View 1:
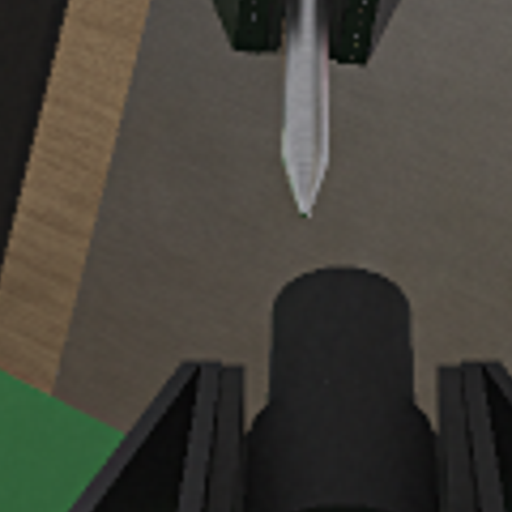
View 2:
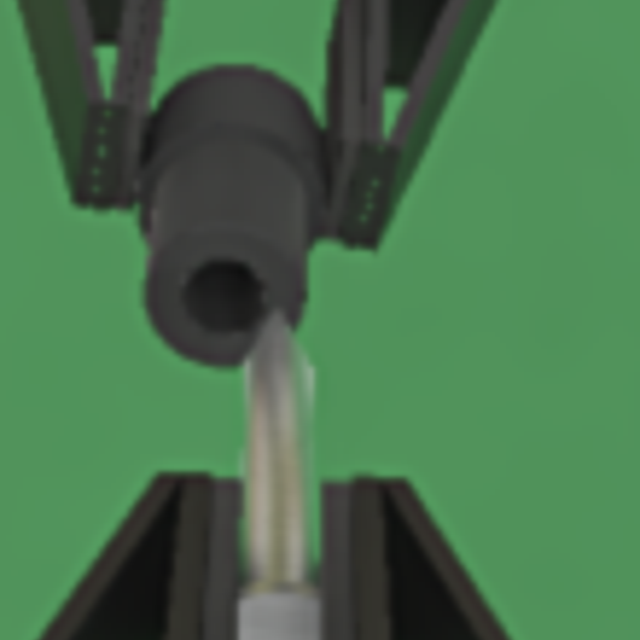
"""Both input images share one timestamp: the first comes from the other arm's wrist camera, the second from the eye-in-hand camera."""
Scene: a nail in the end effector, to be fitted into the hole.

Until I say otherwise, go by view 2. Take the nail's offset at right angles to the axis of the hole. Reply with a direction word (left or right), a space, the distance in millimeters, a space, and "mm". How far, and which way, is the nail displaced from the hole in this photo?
right 3.9 mm

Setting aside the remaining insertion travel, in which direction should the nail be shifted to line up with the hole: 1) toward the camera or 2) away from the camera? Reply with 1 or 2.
2

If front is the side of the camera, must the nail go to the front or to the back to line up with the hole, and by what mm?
To the back, 3.6 mm.
